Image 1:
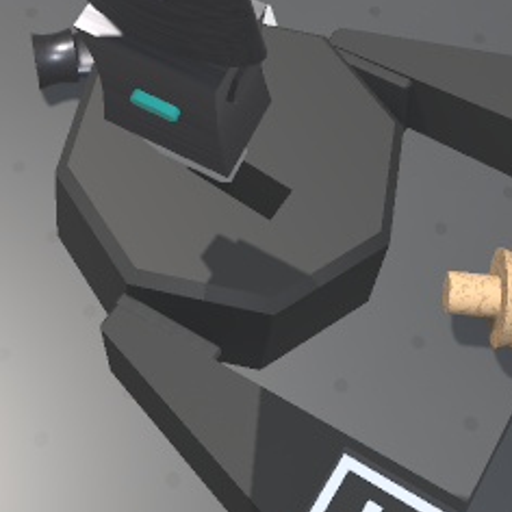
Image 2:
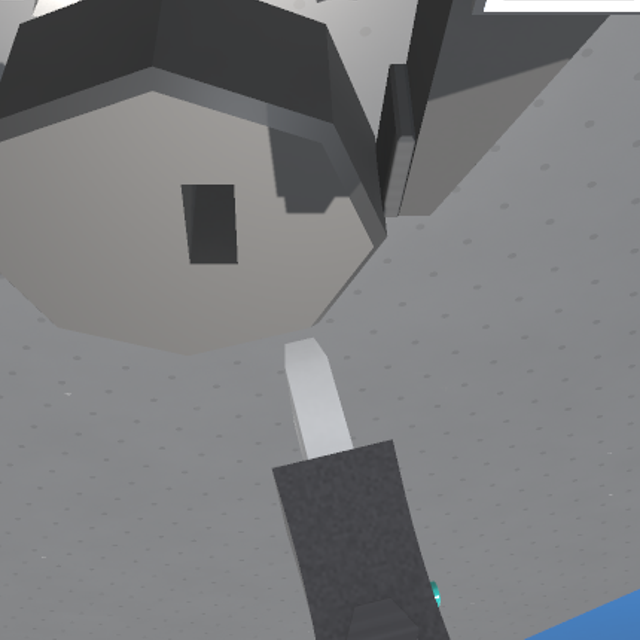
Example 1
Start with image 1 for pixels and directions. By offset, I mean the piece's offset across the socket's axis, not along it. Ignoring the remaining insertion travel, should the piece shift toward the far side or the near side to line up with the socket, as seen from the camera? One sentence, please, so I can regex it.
It should shift toward the far side.
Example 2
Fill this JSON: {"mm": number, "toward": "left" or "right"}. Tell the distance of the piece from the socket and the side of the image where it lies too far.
{"mm": 6.5, "toward": "left"}
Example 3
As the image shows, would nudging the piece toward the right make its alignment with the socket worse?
No
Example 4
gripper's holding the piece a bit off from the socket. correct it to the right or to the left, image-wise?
to the right
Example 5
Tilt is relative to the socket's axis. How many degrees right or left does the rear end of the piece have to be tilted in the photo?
7° right.
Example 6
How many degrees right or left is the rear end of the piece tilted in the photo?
7° left.
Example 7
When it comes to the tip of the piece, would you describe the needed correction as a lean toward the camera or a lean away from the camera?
Toward
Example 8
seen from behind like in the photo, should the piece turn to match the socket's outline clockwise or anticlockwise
clockwise
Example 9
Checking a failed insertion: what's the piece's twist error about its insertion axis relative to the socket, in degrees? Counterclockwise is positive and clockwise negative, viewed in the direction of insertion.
6°
